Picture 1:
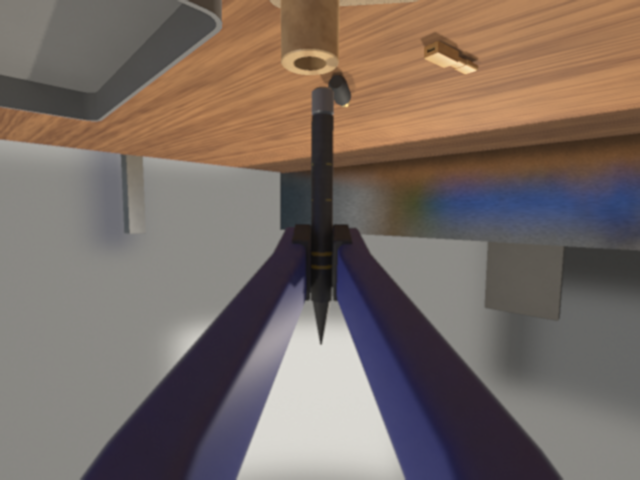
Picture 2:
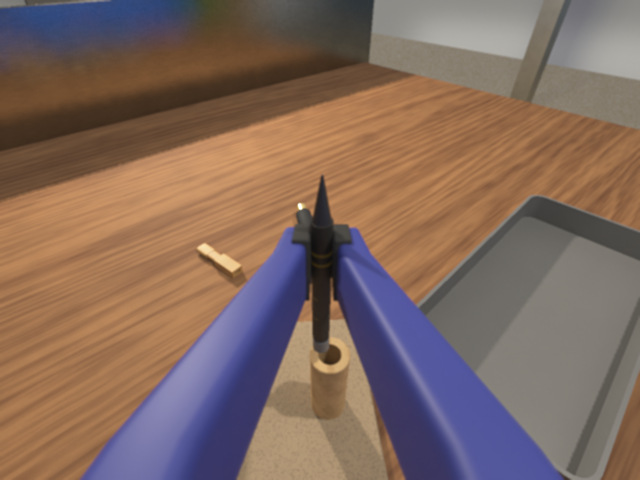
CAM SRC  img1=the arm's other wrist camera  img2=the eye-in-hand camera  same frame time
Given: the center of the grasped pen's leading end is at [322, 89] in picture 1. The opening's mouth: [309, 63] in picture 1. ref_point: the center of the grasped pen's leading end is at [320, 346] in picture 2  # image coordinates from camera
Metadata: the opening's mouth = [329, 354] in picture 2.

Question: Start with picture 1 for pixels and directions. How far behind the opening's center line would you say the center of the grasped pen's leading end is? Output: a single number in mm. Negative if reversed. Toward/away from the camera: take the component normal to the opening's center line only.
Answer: -1.9
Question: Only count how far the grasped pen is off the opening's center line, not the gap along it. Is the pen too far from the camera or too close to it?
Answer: Too close to the camera, by 1.9 mm.
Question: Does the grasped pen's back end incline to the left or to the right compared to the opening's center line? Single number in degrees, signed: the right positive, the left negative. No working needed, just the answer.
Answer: 0
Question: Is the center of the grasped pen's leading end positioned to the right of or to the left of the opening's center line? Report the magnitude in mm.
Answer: Right, 4.6 mm
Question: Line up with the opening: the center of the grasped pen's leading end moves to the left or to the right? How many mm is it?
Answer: Left, 4.6 mm
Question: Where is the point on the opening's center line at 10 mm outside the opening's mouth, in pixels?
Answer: [309, 92]
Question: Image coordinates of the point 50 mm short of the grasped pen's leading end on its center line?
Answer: [321, 230]
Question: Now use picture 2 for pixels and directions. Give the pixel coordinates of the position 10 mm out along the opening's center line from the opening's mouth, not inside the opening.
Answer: [330, 343]
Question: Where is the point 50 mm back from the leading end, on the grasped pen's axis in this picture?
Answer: [321, 274]
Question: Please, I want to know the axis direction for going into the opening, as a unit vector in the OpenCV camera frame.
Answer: [0.01, 0.76, 0.65]
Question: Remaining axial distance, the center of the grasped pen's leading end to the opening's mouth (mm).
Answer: 9.5 mm
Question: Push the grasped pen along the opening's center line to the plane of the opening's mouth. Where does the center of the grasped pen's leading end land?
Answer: [320, 357]
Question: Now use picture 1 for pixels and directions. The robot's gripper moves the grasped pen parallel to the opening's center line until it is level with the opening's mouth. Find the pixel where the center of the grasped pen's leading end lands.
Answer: [322, 61]
